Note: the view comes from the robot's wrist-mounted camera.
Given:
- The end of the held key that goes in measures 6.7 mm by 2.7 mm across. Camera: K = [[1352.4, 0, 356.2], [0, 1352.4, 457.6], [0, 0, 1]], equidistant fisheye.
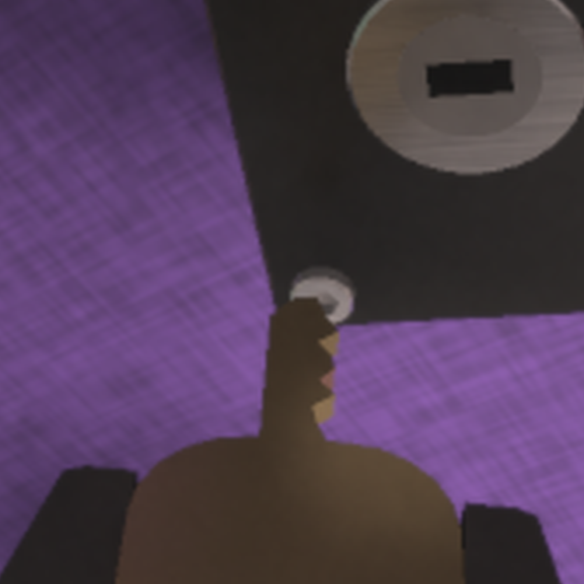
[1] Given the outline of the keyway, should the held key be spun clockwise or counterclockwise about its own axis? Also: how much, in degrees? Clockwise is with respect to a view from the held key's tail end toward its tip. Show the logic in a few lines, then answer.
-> Across its tip, its midline runs from (295, 307) to (316, 309)
Matched to the keyway, that would run from (295, 309) to (316, 307)
So it's rolled about 12° clockwise
Answer: 12° counterclockwise
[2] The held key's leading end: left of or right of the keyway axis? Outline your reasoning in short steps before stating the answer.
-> Tip at (306, 308), keyway at (469, 78)
Gap along the axis ≈ 6.7 mm
Pushed straight in, it lands at (312, 262)
Its miss has a component of 144.9 px left
Scale that way ≈ 10.85 px/mm
Offset = 144.9 / 10.85 = 13.4 mm
Answer: left
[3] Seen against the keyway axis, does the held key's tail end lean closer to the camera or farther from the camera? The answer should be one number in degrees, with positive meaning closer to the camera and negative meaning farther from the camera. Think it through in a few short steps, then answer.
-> Tip at (306, 308)
30 mm back along its center line: (293, 545)
If it were straight, that would be at (275, 564)
The difference has a component of 18.6 px closer to the camera
At about 7.59 px/mm, that's 18.6 / 7.59 = 2.5 mm
Its tail end leans asin(2.5 / 30) = 5° that way, so its tip points farther from the camera
Answer: 5
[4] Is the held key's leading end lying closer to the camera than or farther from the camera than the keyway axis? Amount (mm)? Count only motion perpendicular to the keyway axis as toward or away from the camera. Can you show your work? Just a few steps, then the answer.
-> Tip at (306, 308), keyway at (469, 78)
Gap along the axis ≈ 6.7 mm
Pushed straight in, it lands at (312, 262)
Its miss has a component of 194.3 px farther from the camera
Scale that way ≈ 8.61 px/mm
Offset = 194.3 / 8.61 = 22.6 mm
Answer: 22.6 mm farther
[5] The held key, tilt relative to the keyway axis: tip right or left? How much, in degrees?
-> 3° left
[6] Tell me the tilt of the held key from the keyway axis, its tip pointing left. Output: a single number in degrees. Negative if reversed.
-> 3
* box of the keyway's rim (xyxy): [425, 58, 513, 97]
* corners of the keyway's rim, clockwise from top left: (425, 64), (511, 58), (513, 92), (429, 97)
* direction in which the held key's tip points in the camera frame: [0.01, -0.70, 0.72]
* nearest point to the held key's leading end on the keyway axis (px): (470, 121)
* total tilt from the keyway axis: 5°
